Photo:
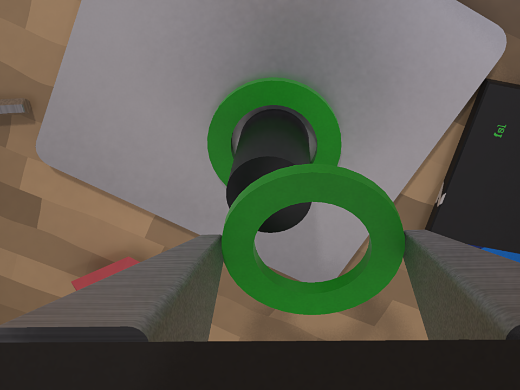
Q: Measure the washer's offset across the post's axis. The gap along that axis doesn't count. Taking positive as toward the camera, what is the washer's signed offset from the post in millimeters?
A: -5.7 mm

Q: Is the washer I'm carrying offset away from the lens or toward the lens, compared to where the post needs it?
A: It's offset away from the lens.

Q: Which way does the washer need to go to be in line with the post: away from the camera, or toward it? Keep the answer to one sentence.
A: It needs to go toward the camera.

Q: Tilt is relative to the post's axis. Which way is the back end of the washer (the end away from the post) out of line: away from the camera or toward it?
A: Away from the camera

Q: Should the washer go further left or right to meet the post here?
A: left

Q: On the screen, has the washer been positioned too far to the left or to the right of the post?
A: It has been positioned too far to the right.

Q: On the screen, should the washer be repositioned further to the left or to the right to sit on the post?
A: It should be repositioned further to the left.
